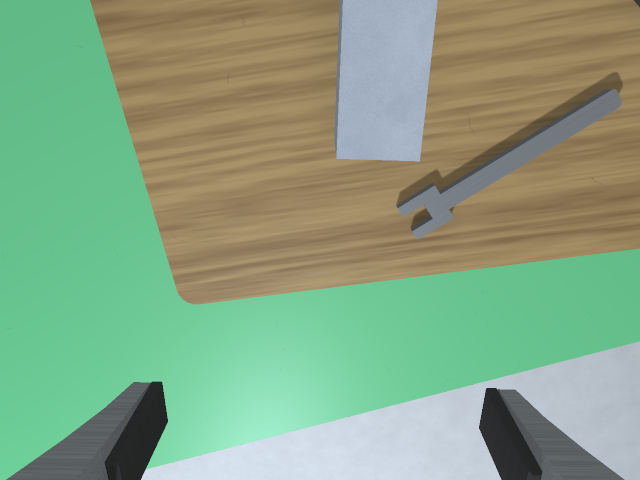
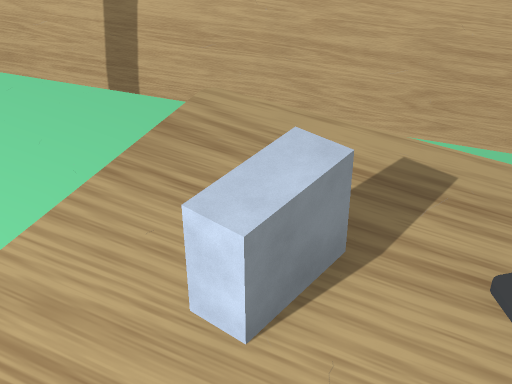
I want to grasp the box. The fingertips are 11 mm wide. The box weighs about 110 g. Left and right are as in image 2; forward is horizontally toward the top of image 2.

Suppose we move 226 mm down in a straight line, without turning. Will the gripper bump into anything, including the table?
No.
